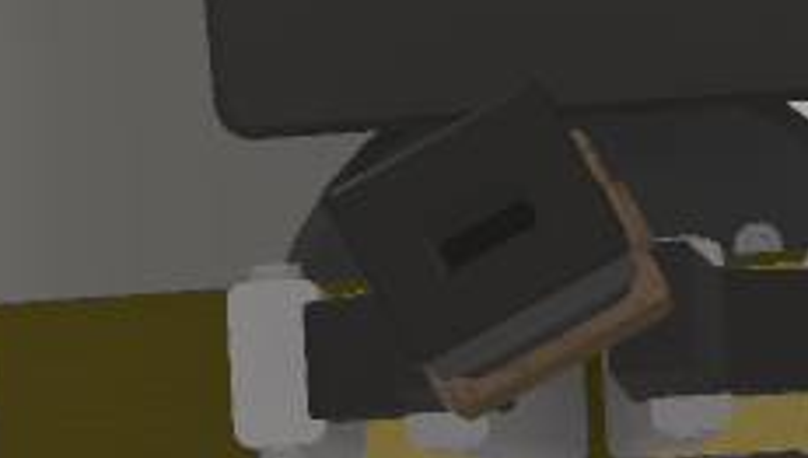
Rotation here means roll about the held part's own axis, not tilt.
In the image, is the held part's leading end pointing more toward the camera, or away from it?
toward

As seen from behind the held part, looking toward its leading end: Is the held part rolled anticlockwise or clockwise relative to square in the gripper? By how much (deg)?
clockwise, 25.0°

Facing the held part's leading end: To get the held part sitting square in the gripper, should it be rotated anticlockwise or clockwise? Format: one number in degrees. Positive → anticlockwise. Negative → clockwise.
-25.0
